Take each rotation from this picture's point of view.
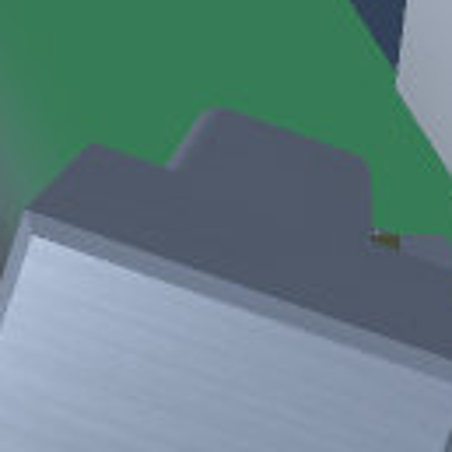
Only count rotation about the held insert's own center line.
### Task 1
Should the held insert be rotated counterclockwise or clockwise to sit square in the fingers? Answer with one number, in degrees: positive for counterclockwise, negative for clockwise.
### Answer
20

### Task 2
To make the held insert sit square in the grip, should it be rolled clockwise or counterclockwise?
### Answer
counterclockwise
